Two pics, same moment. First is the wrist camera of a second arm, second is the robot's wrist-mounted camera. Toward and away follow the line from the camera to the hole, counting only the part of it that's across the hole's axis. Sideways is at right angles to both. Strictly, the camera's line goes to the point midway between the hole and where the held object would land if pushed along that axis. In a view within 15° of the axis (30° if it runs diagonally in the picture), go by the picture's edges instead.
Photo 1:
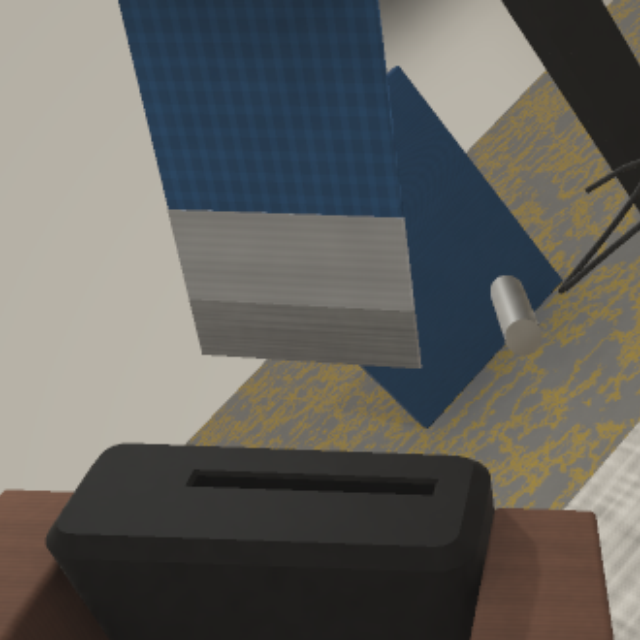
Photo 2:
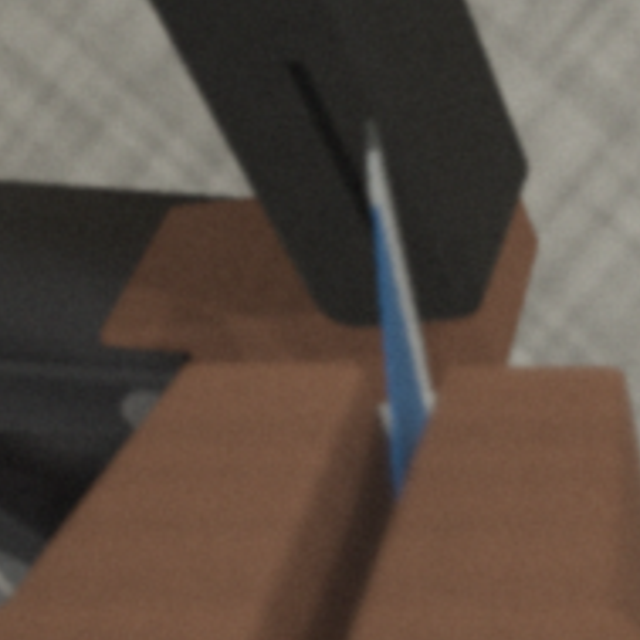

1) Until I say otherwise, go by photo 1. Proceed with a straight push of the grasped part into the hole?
No. Swing the grasped part's tail end 6° left and 18° towards the camera, pivoting on its tip. Turn it 11° counterclockwise, as seen from its tail end. Move the grasped part 0.22 cm left and 0.46 cm towards the camera. Then guide it straight in.

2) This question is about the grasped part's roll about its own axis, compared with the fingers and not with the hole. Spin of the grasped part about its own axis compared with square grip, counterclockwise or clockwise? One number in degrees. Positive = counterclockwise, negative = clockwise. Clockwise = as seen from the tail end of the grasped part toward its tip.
-3
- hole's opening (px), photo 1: [314, 482]
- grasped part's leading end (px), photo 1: [309, 360]
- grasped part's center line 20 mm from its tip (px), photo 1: [252, 38]
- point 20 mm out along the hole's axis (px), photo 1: [231, 224]
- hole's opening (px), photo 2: [351, 185]
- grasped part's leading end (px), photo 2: [397, 245]
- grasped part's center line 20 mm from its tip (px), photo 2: [416, 436]
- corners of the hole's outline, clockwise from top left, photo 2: [281, 64], [301, 62], [412, 291], [394, 292]
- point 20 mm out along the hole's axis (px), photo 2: [251, 385]
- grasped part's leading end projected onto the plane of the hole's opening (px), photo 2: [426, 179]
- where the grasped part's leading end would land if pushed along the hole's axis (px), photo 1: [332, 439]
